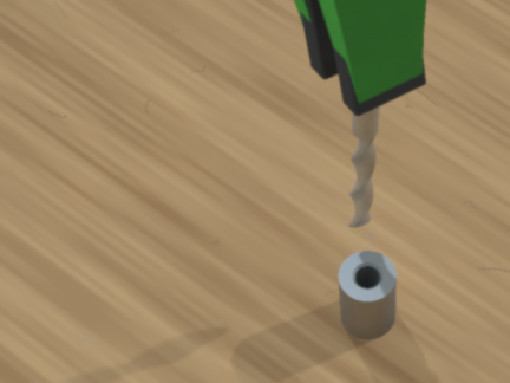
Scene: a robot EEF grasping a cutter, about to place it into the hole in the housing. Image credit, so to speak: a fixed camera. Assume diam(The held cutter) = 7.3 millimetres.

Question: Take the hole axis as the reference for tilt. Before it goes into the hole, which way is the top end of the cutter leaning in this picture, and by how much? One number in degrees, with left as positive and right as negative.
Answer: -2°
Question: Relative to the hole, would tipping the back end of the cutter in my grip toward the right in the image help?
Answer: No
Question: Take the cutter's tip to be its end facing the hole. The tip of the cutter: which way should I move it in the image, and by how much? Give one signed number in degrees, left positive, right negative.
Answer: -2°
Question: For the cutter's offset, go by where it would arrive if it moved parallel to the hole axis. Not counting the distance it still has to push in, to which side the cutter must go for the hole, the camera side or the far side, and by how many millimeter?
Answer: To the camera side, 13.9 mm.
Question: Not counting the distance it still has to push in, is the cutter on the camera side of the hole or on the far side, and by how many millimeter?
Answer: On the far side, 13.9 mm.
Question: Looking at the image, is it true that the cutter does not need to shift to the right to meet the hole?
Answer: No
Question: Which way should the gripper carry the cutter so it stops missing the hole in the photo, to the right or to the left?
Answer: It should carry it to the right.
